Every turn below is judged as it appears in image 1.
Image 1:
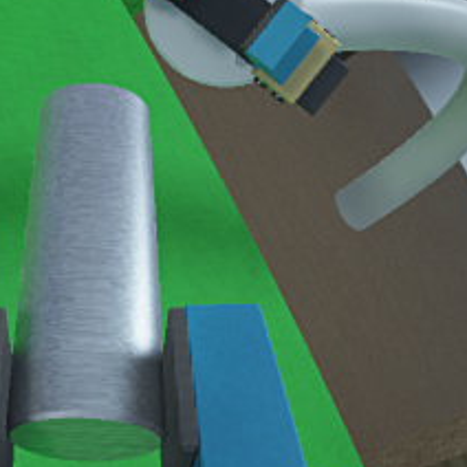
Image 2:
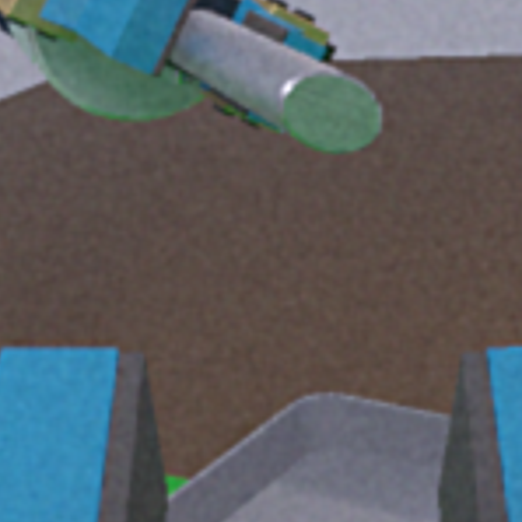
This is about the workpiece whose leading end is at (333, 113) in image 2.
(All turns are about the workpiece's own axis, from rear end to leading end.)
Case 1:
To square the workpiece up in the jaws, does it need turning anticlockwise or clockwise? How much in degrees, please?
4° anticlockwise
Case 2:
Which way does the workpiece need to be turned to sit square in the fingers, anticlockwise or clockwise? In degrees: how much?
4° anticlockwise
